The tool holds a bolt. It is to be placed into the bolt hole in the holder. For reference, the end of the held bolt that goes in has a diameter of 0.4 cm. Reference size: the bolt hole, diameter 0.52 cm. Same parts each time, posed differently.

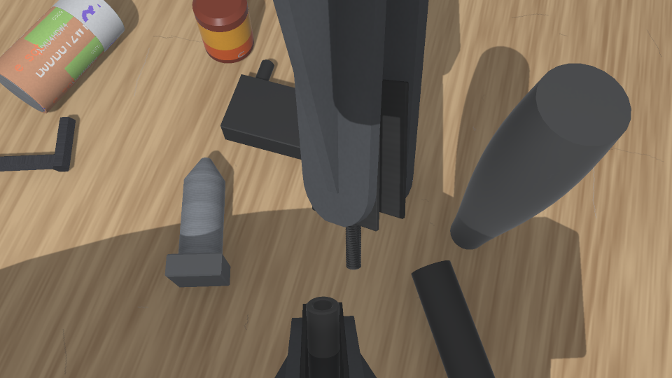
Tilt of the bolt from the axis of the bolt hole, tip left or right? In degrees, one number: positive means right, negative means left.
0

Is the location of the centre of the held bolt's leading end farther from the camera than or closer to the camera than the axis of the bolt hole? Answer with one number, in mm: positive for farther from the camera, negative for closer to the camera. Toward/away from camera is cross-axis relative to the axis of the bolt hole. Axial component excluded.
1.3

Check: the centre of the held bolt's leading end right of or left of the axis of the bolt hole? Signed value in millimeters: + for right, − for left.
8.2

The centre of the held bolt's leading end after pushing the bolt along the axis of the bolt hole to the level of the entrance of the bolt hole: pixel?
[353, 301]

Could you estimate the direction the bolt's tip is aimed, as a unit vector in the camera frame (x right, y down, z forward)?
[0.02, 0.95, 0.32]

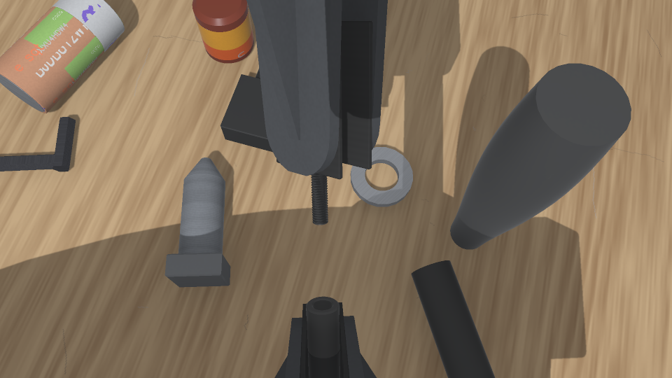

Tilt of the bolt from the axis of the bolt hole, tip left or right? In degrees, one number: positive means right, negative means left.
0

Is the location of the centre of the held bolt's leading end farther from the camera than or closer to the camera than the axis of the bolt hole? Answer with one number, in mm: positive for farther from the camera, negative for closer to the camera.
0.0

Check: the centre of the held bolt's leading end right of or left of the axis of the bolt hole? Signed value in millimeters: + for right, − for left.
0.0

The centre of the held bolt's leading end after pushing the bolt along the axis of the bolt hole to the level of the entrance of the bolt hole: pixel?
[322, 304]

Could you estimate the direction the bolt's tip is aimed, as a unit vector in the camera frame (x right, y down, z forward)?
[0.02, 0.95, 0.32]

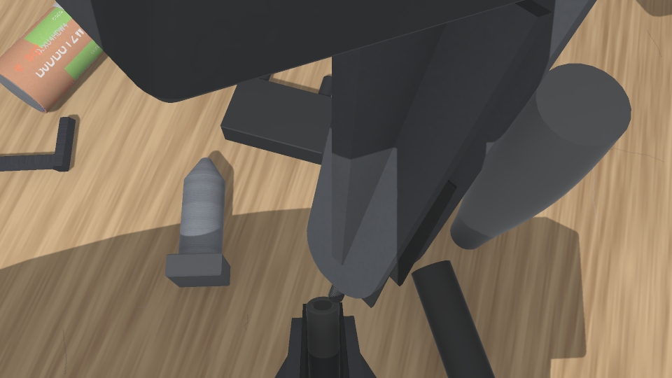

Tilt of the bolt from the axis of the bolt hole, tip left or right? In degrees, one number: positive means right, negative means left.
-14

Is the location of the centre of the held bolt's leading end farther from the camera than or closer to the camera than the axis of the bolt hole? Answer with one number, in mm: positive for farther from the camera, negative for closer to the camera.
-3.9

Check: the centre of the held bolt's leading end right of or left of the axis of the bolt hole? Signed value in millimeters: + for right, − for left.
3.4

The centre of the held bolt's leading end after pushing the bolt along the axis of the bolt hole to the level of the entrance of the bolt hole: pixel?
[336, 312]

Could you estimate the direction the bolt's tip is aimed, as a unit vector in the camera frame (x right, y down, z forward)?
[-0.24, 0.69, 0.68]

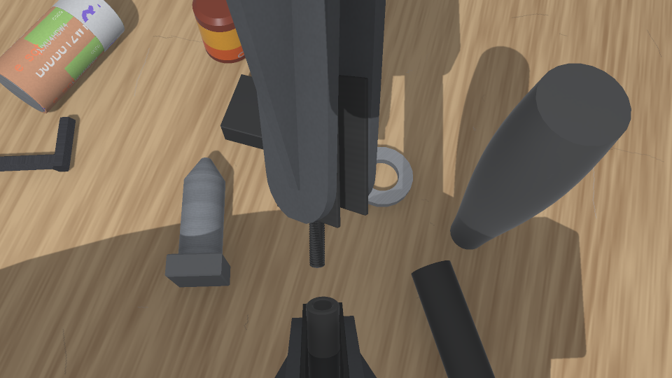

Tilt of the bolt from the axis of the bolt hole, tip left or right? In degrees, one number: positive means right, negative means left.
-1

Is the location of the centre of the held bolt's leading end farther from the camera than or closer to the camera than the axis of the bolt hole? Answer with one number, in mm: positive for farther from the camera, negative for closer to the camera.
0.4

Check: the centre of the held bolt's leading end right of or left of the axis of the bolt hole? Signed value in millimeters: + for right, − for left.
-1.1

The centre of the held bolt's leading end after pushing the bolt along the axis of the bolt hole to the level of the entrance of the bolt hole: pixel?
[318, 303]

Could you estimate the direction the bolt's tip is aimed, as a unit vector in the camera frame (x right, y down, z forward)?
[0.00, 0.96, 0.28]

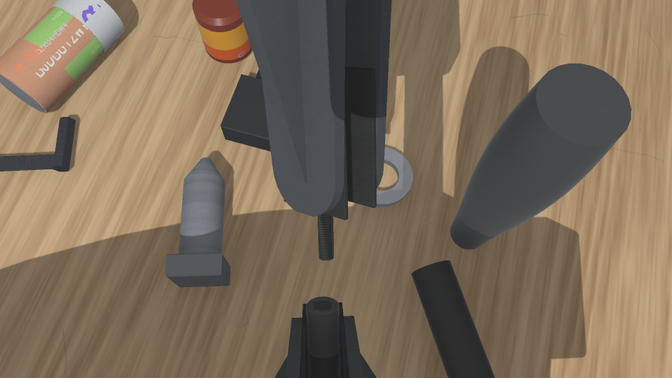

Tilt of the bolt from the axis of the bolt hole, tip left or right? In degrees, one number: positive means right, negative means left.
0

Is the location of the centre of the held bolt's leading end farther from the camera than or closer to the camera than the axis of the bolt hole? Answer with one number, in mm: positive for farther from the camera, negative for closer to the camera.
1.0

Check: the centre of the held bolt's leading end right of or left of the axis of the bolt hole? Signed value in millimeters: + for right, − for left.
1.3

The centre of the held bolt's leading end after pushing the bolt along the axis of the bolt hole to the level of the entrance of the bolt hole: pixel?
[327, 302]

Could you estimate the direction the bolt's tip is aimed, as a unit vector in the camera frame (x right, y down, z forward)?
[0.02, 0.94, 0.33]

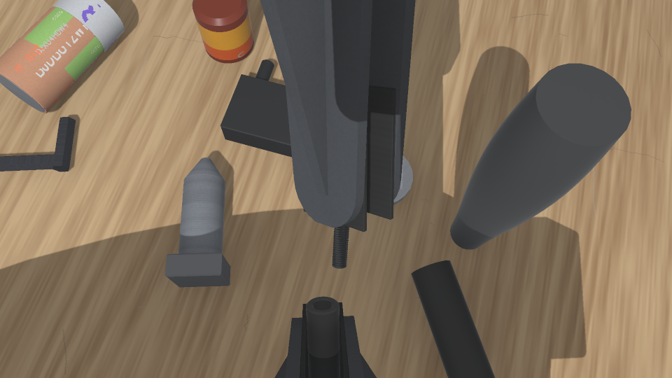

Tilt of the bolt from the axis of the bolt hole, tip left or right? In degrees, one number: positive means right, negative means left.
-4

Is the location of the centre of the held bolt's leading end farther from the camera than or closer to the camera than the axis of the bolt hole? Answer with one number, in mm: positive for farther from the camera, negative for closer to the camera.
5.6

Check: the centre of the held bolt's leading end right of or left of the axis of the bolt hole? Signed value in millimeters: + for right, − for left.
4.6

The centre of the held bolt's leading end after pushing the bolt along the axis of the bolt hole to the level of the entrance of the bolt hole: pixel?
[339, 293]

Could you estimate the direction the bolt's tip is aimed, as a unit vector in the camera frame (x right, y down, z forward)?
[-0.06, 0.95, 0.32]

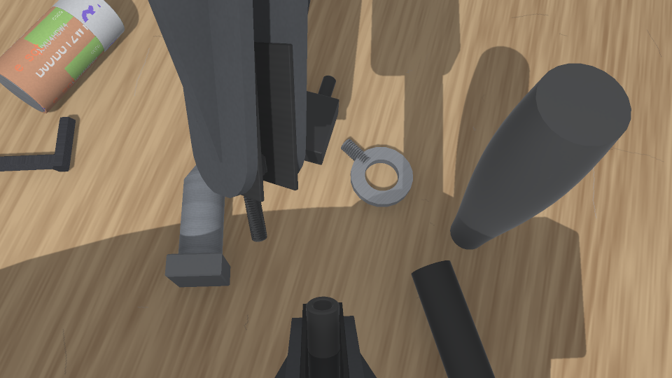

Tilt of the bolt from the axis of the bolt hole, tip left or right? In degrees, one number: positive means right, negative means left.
6

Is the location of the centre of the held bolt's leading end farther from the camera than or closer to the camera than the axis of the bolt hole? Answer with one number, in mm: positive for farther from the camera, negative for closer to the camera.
1.7

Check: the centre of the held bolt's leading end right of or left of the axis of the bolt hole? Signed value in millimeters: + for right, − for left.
-15.2

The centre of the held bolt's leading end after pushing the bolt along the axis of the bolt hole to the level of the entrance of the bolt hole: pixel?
[264, 304]

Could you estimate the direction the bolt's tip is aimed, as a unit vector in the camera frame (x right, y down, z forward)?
[0.10, 0.90, 0.42]
